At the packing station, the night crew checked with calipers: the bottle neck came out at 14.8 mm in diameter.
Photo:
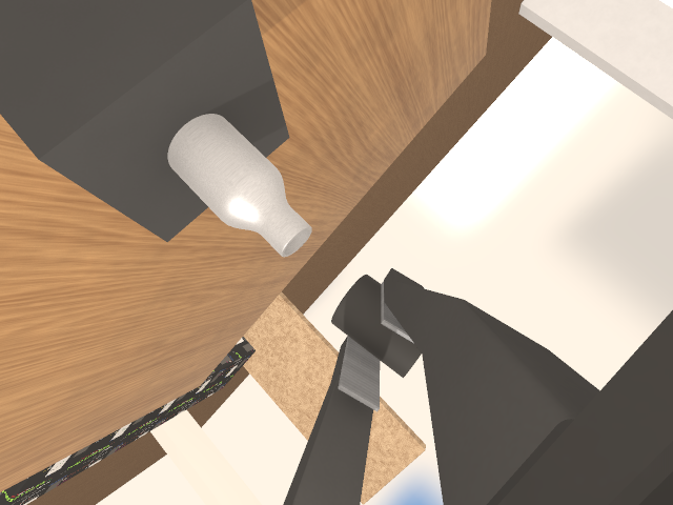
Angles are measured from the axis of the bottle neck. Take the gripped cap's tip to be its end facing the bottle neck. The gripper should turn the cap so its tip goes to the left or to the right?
So the tip goes to the right.
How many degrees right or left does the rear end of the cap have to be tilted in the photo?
8.8° left.
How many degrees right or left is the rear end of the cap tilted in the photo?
8.8° right.
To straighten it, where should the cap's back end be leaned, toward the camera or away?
It should be leaned away from the camera.
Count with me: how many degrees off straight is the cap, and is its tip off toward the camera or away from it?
3.9 degrees, away from the camera.
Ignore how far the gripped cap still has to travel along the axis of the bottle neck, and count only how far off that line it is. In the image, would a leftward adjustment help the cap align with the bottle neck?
No
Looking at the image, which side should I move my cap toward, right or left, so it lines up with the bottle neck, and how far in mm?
Right, 0.9 mm
